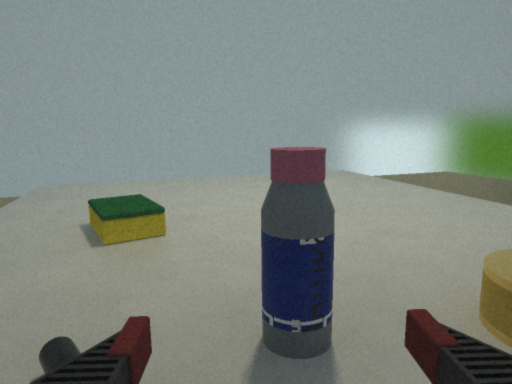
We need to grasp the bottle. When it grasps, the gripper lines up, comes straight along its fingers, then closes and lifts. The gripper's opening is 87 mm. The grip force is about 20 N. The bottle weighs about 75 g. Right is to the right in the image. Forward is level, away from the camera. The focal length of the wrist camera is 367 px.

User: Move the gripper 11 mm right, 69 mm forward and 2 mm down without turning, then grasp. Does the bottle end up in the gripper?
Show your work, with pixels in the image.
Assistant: Open fingertips: [209, 264] and [373, 260]
Their height above the table: 46 mm
Way in: clear.
The fingers overlap it by 16 mm from their tips.
Width at the pads: 37 mm
Once gripped, the pads press on it about 10° from head-on.
Weight: about 75 g
Center of mass: [297, 256]
The pads can hold that.
Answer: Yes

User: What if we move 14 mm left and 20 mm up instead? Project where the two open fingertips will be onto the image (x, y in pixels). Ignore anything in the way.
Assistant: [103, 278] and [365, 272]

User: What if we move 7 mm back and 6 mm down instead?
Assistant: [146, 363] and [411, 355]
